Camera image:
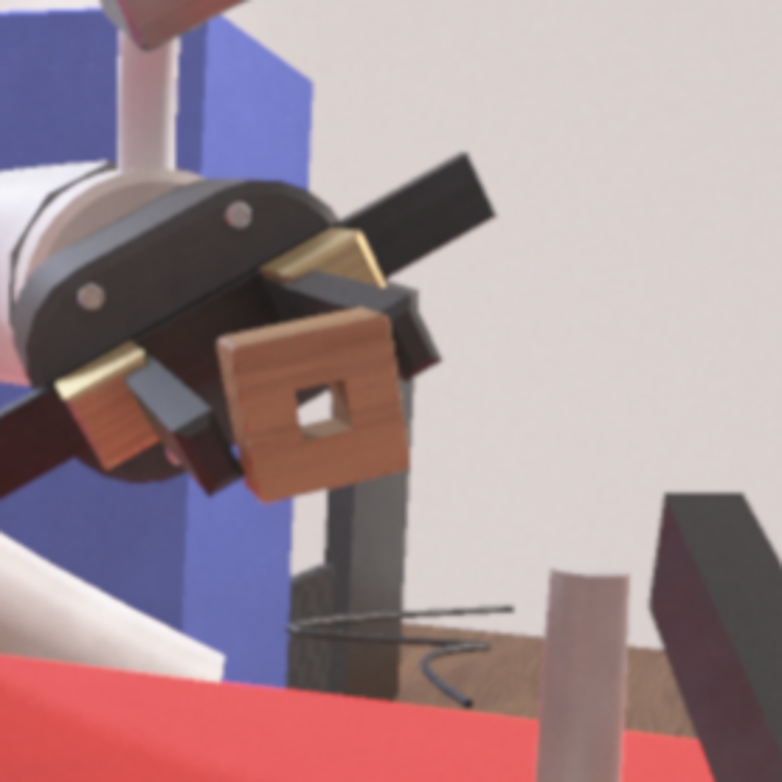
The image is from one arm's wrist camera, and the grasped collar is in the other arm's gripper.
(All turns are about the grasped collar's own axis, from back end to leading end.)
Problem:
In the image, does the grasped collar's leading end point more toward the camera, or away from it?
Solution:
Toward

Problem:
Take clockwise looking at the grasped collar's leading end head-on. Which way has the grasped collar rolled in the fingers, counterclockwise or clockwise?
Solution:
Clockwise

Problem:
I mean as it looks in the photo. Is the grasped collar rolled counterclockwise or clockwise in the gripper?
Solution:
Clockwise
